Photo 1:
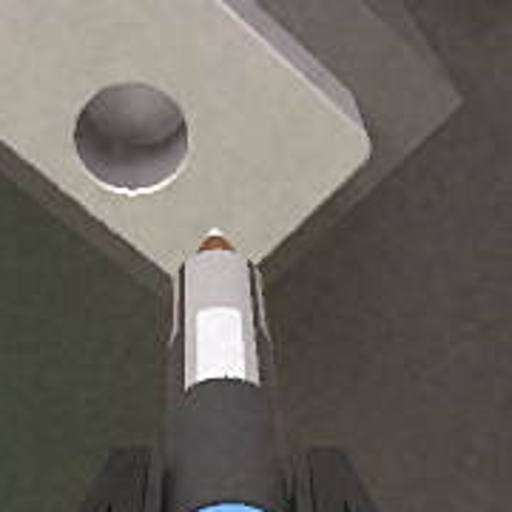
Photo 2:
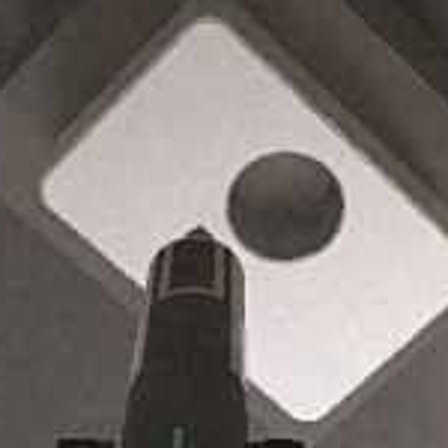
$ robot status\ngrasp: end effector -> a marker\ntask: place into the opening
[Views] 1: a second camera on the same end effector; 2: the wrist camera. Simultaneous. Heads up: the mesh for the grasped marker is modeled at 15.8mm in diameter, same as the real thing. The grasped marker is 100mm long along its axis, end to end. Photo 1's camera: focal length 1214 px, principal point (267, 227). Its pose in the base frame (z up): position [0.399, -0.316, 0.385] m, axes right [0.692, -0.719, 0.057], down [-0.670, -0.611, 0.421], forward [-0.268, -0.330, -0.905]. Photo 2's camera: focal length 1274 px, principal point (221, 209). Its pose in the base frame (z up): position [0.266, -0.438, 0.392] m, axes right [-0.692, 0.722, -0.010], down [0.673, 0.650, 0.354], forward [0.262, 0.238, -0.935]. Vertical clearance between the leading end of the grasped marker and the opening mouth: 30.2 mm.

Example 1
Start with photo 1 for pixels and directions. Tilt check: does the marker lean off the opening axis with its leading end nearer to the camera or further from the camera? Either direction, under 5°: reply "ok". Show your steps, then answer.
Leading end at (215, 232)
50 mm back along its center line: (221, 374)
If it were straight, that would be at (221, 374)
The difference has a component of 0.0 px nearer to the camera
At about 5.73 px/mm, that's 0.0 / 5.73 = 0.0 mm
Its rear end leans asin(0.0 / 50) = 0° that way
Answer: ok

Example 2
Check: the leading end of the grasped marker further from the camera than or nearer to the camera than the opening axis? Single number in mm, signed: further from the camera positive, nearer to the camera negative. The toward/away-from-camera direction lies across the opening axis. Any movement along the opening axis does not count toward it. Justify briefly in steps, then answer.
Photo 1: leading end at (215, 232), opening at (131, 139)
Photo 2: leading end at (199, 227), opening at (285, 207)
Let g be the gap along the axis, d the offset away from photo 1's camera, and s the offset to the right in photo 1
s ≈ 17.0 mm
In photo 1 it looks 15.3 mm out along the axis: 0.36 g + 0.93 d - 0.09 s = 15.3
In photo 2 it looks 2.0 mm out along the axis: 0.35 g - 0.92 d - 0.17 s = 2.0
Solving: g = 30.5 mm, d = 6.3 mm
Answer: 6.3
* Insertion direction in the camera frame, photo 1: [-0.06, -0.42, 0.91]
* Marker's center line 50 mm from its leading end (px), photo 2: (190, 357)
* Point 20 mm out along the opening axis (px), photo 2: (289, 245)
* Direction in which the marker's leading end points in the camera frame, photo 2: [0.01, -0.35, 0.94]
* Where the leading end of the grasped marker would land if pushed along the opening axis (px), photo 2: (203, 172)
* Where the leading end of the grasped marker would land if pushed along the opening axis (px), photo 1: (212, 171)

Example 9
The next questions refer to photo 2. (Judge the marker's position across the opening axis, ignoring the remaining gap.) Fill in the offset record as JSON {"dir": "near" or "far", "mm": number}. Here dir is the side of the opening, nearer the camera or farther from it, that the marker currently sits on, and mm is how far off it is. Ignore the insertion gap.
{"dir": "near", "mm": 7.9}
